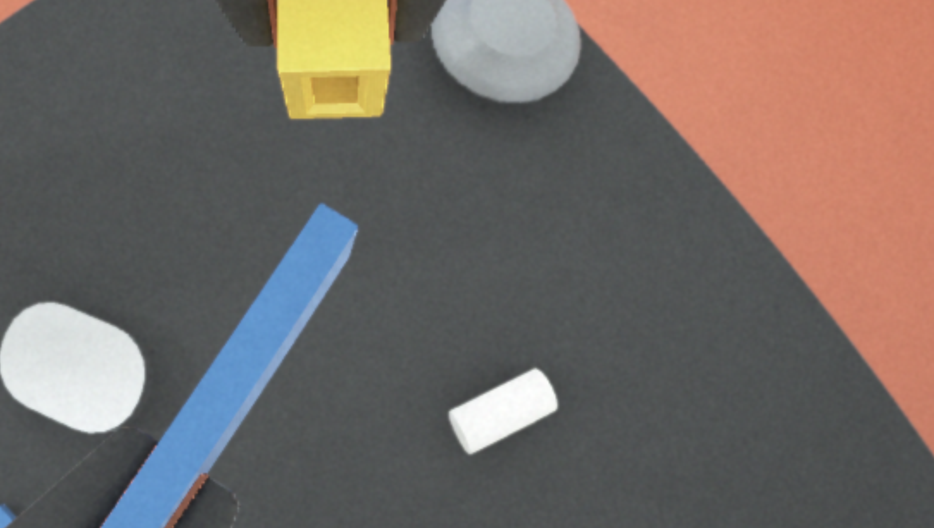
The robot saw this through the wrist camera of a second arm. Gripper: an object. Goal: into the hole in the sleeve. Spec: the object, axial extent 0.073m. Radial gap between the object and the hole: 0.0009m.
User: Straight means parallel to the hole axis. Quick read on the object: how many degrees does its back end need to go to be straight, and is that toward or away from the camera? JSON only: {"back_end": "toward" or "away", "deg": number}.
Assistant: {"back_end": "away", "deg": 11.7}

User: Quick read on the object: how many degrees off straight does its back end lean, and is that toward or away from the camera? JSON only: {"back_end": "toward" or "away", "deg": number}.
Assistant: {"back_end": "toward", "deg": 11.7}

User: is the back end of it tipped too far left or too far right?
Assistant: left

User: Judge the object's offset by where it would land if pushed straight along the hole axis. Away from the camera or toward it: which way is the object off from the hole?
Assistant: toward

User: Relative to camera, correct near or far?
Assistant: Far

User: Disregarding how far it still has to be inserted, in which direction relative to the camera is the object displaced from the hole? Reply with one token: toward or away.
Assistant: toward
